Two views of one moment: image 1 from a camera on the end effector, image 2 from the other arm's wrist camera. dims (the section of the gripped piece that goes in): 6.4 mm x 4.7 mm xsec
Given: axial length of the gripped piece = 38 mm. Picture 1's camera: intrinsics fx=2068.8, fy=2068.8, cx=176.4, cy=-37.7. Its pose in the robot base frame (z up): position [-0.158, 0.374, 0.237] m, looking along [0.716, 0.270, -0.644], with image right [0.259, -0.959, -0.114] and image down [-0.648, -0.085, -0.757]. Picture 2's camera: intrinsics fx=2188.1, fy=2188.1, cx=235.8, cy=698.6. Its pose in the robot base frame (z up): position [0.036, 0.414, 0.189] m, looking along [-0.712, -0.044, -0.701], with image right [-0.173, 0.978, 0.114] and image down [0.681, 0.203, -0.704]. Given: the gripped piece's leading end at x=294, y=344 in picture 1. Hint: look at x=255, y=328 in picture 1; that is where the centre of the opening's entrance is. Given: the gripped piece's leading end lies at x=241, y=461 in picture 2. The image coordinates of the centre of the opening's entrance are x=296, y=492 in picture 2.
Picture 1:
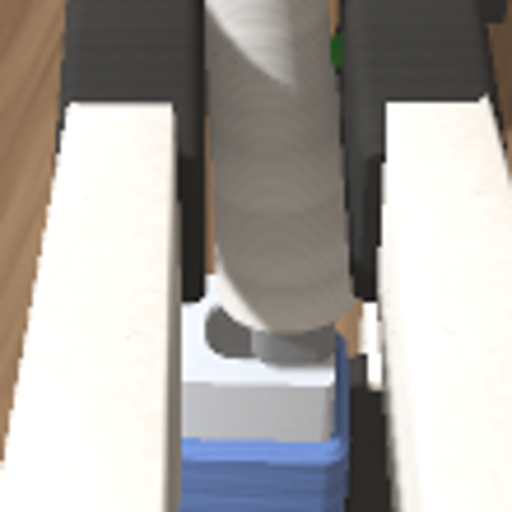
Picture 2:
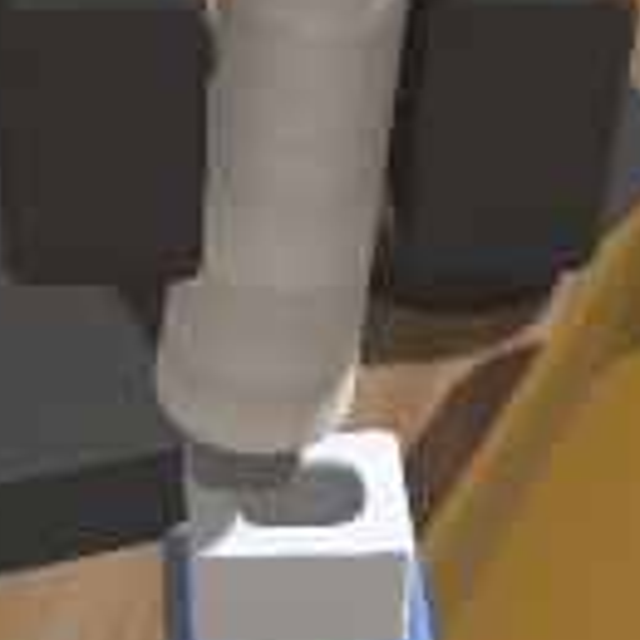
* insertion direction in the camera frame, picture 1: [0.01, 0.76, 0.65]

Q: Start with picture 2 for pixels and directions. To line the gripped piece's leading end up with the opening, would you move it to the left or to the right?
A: right
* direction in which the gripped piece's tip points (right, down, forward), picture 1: [0.09, 0.83, 0.54]
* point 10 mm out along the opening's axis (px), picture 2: x=301, y=346
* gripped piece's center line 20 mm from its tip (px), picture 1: x=276, y=138
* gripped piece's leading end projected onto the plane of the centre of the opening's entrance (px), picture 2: x=241, y=471
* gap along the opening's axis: 0.7 mm

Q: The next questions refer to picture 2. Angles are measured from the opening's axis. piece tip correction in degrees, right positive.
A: 5.9

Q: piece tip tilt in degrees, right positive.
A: -5.9

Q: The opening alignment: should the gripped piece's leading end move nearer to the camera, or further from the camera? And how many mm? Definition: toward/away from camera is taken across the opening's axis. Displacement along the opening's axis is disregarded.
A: 1.7 mm nearer

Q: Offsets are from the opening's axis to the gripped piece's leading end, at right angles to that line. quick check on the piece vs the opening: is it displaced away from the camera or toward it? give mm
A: away from the camera, 1.7 mm

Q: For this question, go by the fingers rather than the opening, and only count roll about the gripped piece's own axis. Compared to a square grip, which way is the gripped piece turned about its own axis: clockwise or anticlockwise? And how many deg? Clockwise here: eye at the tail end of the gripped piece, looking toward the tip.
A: 0.2° clockwise
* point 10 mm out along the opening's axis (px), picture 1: x=257, y=243
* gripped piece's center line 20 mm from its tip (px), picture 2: x=285, y=182

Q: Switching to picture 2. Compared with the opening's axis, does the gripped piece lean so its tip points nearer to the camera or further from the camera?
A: further

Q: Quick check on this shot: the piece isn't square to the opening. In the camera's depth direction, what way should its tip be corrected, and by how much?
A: Toward the camera, 7.1°
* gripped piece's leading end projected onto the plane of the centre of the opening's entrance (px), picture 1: x=293, y=350
